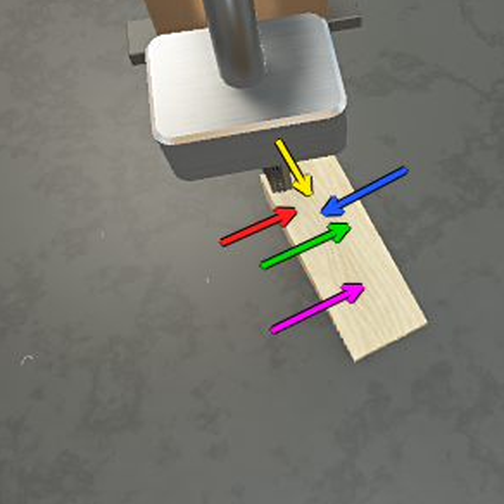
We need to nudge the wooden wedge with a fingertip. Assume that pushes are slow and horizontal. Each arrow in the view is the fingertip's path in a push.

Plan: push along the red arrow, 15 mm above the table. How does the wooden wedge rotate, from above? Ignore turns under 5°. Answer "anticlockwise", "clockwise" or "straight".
clockwise
